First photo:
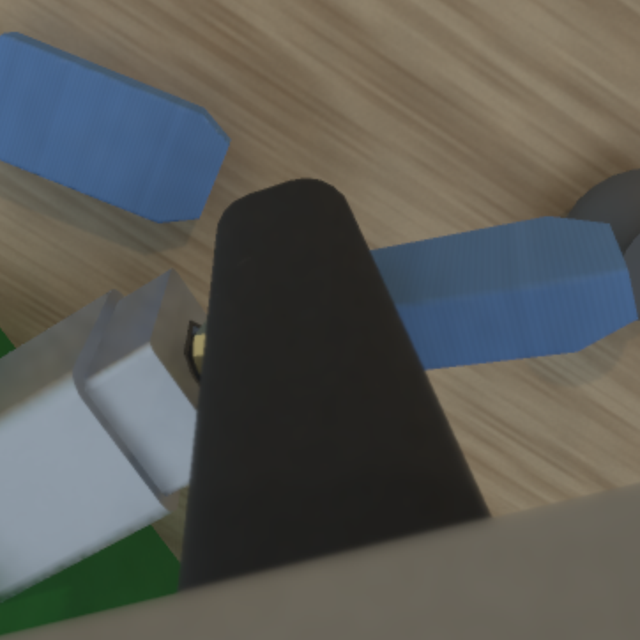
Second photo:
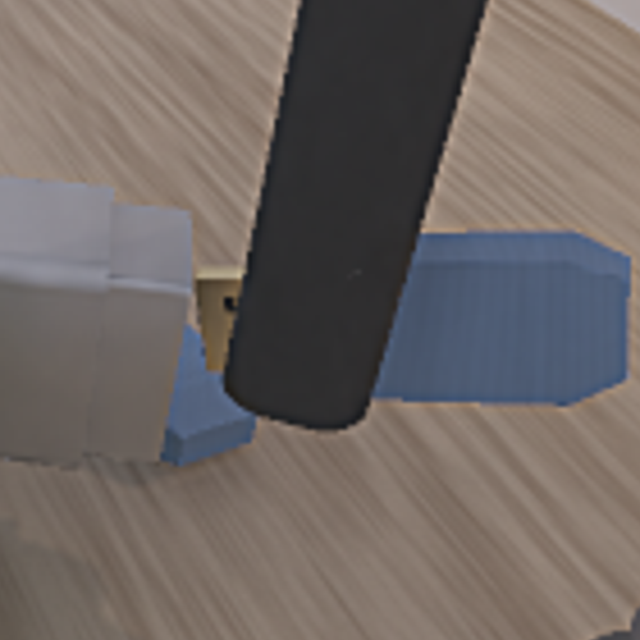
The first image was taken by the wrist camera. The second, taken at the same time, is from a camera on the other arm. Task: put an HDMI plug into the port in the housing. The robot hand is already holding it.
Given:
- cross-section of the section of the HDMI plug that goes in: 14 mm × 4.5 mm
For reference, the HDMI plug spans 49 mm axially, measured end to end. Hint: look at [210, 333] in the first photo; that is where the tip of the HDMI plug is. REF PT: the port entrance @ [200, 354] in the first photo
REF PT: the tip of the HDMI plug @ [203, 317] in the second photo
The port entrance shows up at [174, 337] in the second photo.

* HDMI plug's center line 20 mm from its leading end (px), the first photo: [356, 310]
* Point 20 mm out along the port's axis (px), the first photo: [326, 281]
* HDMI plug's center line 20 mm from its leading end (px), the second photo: [364, 317]
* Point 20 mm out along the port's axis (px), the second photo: [332, 355]
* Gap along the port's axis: 3 mm
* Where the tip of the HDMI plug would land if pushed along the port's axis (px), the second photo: [176, 314]
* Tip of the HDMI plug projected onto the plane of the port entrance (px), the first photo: [189, 346]
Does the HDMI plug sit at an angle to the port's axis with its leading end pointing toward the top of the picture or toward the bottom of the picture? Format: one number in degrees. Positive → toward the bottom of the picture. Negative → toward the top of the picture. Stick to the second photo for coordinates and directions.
5.6
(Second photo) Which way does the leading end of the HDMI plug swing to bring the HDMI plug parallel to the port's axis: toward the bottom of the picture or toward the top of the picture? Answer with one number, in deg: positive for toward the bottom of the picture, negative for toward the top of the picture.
-5.6
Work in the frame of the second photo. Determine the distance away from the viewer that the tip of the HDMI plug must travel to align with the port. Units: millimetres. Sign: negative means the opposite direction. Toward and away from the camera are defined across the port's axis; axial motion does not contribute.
-1
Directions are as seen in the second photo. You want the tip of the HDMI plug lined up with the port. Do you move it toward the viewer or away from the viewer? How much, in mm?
1 mm toward
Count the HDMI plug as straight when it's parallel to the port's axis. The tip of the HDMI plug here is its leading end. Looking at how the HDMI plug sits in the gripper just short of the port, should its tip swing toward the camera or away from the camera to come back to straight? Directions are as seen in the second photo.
Its tip should swing 21.2° toward the camera.
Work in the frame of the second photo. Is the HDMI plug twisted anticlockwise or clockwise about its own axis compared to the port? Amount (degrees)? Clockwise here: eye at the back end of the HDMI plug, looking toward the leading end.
2.9° clockwise
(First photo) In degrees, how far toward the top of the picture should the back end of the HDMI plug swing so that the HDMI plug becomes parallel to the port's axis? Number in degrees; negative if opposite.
18.8
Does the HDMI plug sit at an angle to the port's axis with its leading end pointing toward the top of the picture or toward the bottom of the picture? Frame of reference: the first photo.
Up
